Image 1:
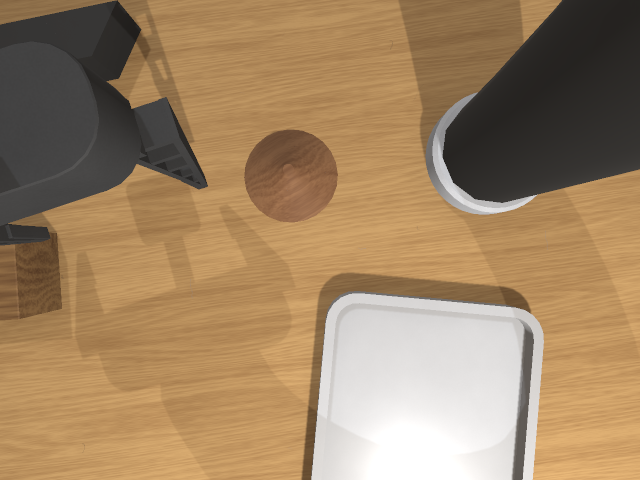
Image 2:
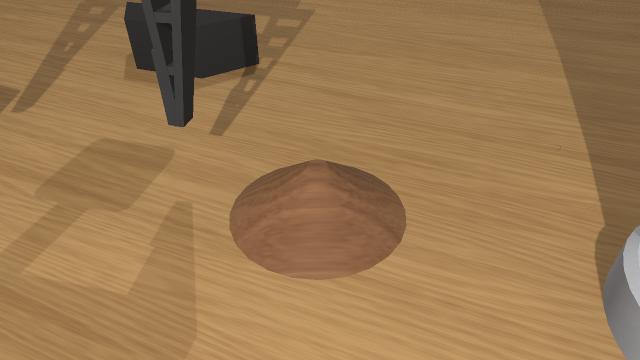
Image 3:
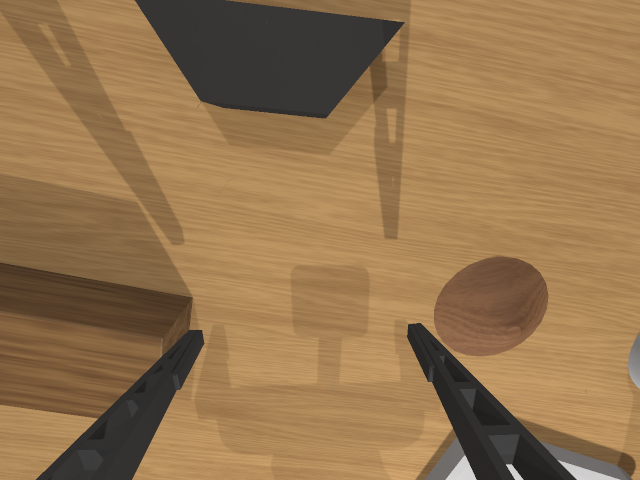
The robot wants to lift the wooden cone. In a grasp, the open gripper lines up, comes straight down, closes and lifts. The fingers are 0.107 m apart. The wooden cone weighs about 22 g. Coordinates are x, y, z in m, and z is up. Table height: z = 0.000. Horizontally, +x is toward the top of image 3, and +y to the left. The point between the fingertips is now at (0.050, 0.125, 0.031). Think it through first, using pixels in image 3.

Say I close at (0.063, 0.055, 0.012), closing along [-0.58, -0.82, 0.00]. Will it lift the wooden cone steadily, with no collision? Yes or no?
Open fingertips: (353, 243) and (492, 336)
Their height above the table: 0.012 m
Way in: a finger hits the wooden cone at (504, 341).
Answer: No
